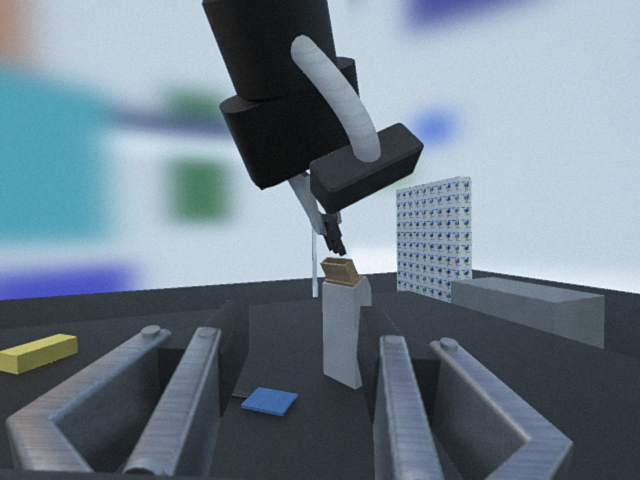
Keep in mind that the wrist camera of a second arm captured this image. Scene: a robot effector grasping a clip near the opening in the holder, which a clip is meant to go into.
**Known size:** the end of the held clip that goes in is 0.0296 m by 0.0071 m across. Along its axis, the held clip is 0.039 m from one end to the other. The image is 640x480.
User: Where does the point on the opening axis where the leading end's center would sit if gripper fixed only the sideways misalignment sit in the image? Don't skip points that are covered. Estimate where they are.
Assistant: (333, 256)
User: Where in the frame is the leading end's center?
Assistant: (337, 252)
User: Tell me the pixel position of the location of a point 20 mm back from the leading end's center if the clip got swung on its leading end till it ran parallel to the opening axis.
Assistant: (330, 234)
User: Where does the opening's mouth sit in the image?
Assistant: (335, 261)
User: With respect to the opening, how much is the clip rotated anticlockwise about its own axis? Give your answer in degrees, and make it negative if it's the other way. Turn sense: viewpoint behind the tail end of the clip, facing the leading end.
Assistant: -21
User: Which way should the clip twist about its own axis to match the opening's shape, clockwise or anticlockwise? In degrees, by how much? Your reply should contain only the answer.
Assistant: 21° anticlockwise
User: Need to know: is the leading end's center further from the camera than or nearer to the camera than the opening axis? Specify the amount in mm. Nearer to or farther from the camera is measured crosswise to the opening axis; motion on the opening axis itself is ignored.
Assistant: 5.0 mm further
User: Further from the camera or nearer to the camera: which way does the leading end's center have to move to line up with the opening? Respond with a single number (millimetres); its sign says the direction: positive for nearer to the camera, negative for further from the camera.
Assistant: 5.0
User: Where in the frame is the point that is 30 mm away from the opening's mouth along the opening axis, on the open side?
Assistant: (324, 234)
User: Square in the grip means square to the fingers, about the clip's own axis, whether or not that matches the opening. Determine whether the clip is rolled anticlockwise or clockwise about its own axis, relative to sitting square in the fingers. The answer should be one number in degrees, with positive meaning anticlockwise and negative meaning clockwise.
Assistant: 3
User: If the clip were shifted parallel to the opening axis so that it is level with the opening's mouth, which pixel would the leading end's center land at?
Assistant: (339, 256)
